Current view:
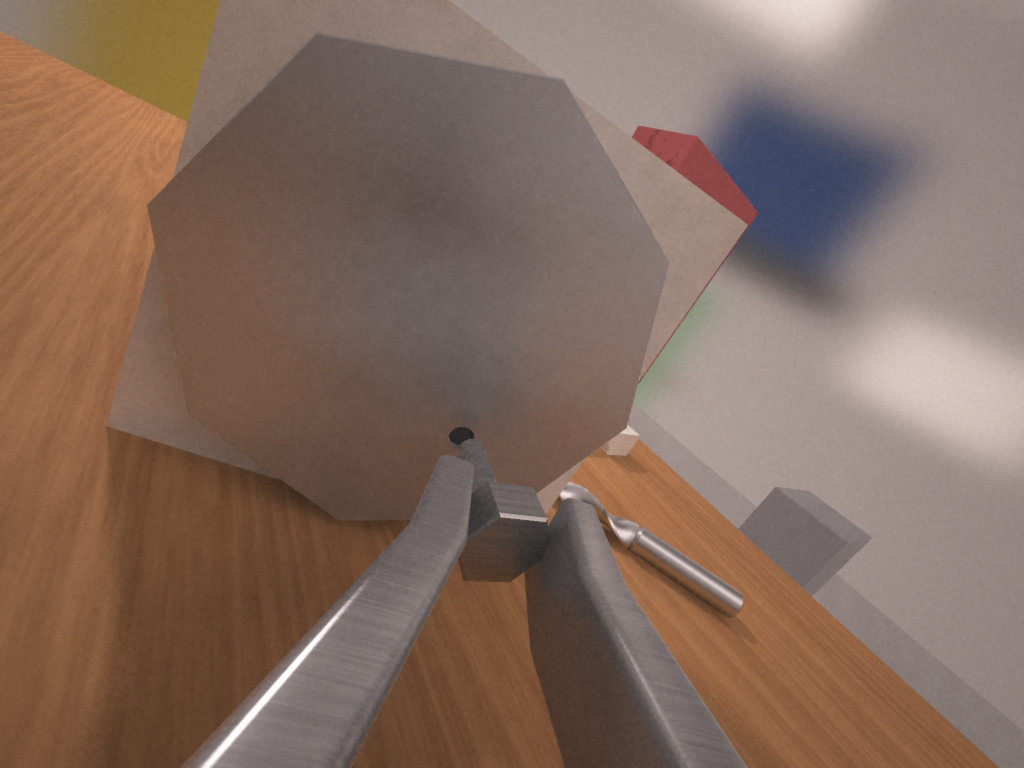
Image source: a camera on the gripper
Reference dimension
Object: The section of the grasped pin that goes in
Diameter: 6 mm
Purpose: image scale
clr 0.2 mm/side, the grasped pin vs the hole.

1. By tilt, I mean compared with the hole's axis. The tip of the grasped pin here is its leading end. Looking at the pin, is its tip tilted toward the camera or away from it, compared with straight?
toward

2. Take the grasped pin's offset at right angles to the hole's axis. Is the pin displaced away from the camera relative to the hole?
No

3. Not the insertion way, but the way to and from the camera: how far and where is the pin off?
1 mm too close to the camera

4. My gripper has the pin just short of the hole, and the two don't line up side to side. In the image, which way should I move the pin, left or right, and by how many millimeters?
Left, 2 mm

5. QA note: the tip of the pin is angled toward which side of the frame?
Left

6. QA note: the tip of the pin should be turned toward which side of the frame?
Right
